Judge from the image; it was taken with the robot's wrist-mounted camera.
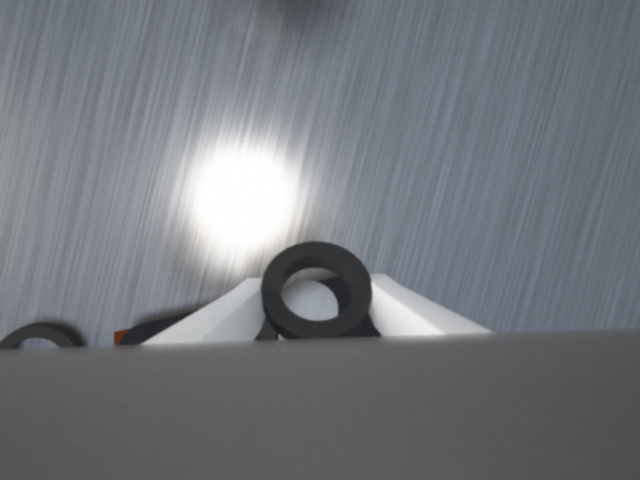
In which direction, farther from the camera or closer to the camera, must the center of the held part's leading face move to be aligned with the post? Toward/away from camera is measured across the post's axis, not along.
Closer
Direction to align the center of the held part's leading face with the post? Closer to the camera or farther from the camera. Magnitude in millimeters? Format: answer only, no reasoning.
2.1 mm closer
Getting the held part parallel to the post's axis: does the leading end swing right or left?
Right
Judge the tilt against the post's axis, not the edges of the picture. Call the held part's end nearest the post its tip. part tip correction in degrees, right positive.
4
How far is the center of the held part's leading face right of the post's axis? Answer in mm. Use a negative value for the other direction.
3.3
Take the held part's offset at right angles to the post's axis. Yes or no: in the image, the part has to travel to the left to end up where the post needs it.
Yes
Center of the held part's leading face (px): (316, 298)
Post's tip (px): (305, 308)
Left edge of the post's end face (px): (273, 310)
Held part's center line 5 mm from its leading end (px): (316, 289)
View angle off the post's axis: 26°
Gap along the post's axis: 2.5 mm
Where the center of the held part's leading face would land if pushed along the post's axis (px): (316, 301)
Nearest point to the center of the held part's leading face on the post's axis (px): (305, 304)
